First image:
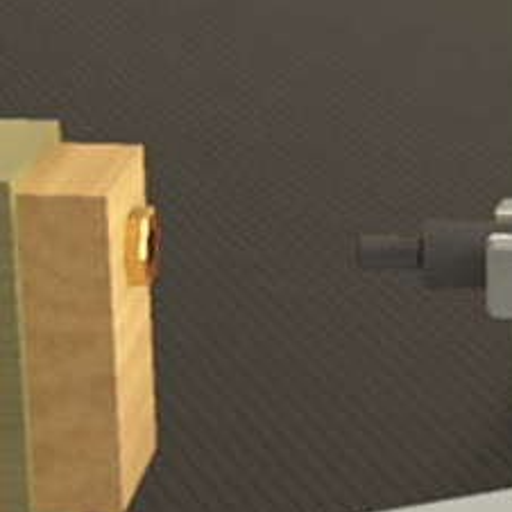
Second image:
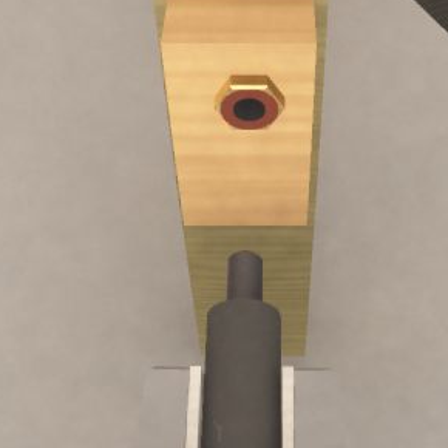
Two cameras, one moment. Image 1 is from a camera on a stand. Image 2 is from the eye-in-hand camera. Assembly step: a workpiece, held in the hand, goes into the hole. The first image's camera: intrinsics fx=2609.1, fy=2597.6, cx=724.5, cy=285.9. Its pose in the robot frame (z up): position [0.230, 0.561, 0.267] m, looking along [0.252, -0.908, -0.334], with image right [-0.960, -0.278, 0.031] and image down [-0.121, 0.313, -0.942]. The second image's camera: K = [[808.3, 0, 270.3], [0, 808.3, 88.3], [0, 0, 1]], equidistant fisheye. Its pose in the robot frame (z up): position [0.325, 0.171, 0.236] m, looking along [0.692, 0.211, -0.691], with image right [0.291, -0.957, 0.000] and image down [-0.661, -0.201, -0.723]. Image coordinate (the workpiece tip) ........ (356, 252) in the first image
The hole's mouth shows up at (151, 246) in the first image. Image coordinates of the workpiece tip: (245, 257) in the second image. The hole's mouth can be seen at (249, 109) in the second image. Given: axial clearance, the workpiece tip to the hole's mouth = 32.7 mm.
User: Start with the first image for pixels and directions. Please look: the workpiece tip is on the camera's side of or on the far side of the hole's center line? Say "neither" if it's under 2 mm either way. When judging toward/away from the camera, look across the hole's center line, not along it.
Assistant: neither

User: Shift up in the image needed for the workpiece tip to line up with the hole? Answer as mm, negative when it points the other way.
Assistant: 0.1

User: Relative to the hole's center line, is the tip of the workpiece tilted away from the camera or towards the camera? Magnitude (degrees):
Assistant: 0.1° away
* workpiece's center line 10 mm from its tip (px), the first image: (418, 253)
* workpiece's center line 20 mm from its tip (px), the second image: (242, 370)
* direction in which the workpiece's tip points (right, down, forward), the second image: [0.00, -0.69, 0.72]
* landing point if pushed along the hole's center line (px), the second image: (248, 110)
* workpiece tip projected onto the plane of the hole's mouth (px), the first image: (151, 247)
